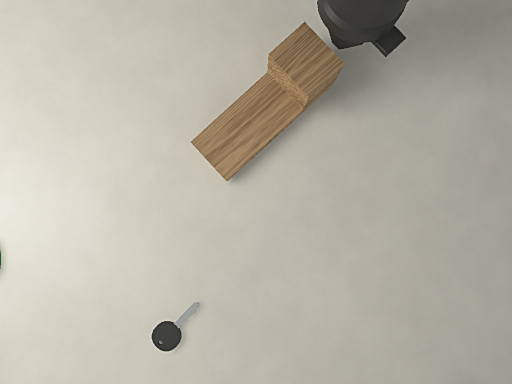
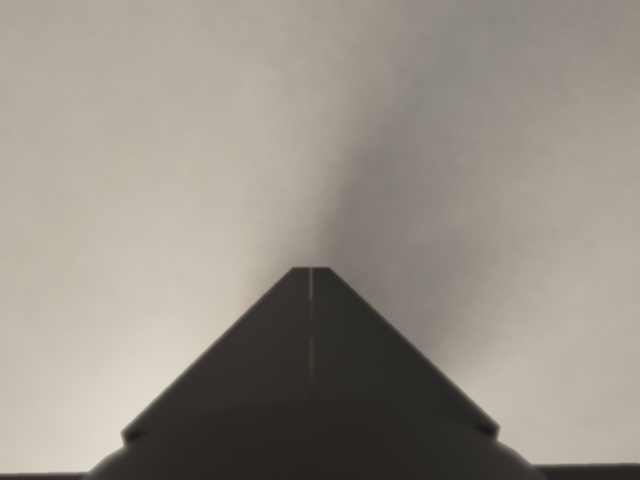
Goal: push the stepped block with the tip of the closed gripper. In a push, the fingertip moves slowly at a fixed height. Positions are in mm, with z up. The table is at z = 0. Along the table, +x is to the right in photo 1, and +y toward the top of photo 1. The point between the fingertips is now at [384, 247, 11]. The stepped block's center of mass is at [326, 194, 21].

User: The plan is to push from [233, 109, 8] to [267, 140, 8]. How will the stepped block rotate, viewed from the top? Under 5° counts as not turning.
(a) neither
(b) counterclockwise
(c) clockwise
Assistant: a
